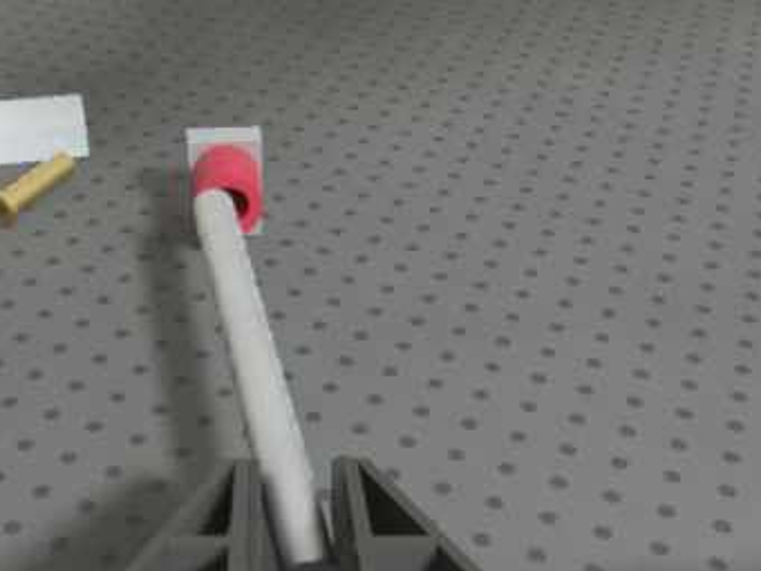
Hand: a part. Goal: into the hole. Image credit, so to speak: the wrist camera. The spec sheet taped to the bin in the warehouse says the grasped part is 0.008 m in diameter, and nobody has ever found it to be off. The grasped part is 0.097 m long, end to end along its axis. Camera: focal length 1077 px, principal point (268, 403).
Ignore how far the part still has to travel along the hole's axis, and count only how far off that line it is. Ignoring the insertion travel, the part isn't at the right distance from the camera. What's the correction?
Move it farther from the camera.

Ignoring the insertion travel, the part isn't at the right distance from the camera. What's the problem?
It's too close to the camera.

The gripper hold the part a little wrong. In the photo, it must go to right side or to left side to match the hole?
Right side

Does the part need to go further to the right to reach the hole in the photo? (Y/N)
Y

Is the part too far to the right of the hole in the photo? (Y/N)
N

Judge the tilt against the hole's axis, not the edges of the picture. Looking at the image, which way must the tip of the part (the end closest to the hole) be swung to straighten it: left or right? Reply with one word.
right
